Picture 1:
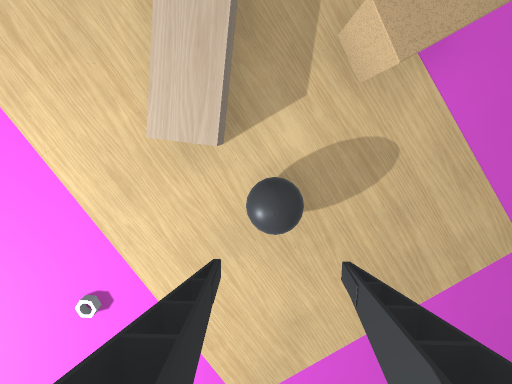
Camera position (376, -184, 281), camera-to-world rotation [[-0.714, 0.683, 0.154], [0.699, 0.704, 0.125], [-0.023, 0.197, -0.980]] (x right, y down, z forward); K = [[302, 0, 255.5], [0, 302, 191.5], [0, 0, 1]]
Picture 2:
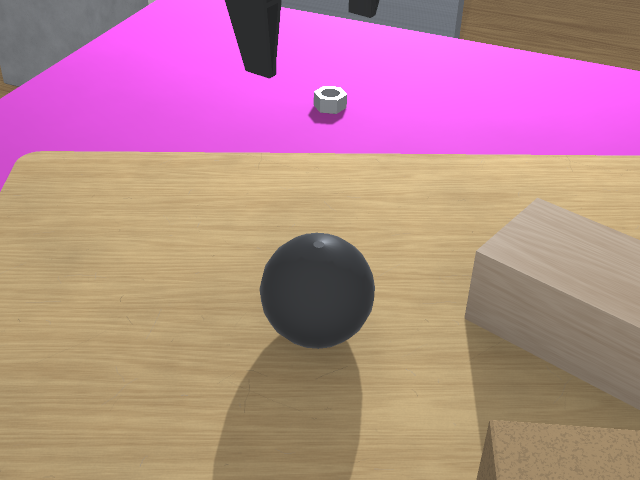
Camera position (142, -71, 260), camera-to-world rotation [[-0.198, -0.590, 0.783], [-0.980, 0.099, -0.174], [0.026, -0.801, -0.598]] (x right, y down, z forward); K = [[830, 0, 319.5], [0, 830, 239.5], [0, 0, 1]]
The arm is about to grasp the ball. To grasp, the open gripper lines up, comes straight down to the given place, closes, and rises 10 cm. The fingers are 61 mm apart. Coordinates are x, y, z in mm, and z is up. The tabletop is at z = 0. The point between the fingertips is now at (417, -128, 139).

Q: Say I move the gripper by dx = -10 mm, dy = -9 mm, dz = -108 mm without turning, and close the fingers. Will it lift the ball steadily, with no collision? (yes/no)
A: yes

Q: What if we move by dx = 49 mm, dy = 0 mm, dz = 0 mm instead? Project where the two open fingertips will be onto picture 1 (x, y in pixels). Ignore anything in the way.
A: (157, 327) and (271, 329)

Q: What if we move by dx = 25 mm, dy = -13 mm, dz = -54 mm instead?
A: (192, 244) and (281, 245)

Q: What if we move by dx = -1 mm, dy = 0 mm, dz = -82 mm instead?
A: (236, 220) and (315, 221)

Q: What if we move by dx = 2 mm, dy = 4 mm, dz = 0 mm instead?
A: (223, 275) and (343, 278)
